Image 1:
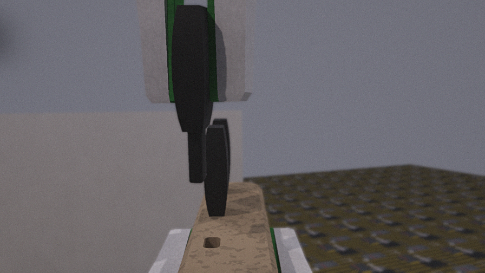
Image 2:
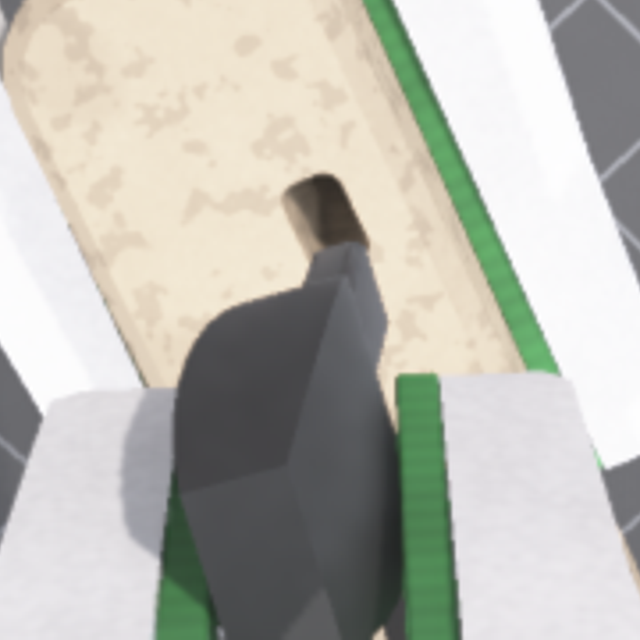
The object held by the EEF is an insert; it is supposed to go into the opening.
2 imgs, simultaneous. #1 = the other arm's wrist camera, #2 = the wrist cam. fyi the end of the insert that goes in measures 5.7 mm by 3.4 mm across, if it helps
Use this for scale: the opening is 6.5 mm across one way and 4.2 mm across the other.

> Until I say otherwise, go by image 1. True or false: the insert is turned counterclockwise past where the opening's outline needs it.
False
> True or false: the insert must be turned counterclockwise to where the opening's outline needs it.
True
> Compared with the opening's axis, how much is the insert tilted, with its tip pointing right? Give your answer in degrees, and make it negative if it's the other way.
0
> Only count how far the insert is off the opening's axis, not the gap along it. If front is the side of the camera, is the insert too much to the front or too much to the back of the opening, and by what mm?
Too much to the front, 1.1 mm.
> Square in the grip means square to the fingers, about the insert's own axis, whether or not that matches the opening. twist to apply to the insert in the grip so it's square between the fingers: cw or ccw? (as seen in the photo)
cw
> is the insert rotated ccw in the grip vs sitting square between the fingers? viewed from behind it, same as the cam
yes
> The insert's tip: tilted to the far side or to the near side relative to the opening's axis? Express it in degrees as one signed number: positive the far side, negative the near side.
+7
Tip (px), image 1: (198, 179)
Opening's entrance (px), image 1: (211, 242)
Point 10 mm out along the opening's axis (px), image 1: (211, 204)
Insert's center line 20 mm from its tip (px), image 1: (195, 96)
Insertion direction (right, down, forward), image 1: [0.01, 0.99, 0.14]
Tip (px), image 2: (350, 291)
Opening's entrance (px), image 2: (325, 223)
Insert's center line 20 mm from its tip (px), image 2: (313, 411)
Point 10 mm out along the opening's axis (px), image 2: (319, 285)
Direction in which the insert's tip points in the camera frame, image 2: [0.08, -0.07, 0.99]
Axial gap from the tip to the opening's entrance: 16.8 mm
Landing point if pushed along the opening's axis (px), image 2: (357, 186)
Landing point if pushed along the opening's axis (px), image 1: (199, 245)
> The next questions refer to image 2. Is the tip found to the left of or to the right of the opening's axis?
Right
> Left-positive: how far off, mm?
-1.8 mm
